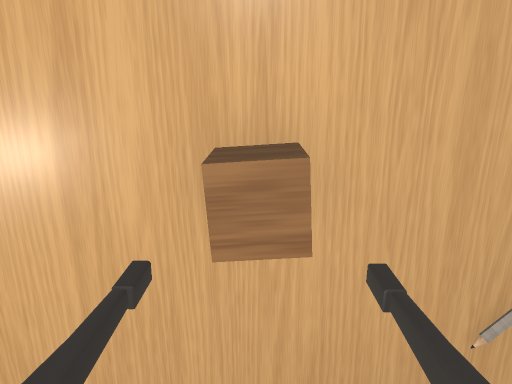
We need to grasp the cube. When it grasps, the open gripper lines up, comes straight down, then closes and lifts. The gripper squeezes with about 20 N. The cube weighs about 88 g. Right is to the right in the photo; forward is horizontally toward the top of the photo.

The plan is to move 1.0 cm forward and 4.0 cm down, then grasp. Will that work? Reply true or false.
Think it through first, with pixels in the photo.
Open fingertips: (173, 212) and (343, 214)
Their height above the table: 5.7 cm
Way in: clear.
Between the pads: nothing. They close 0.4 cm short of it.
Answer: false
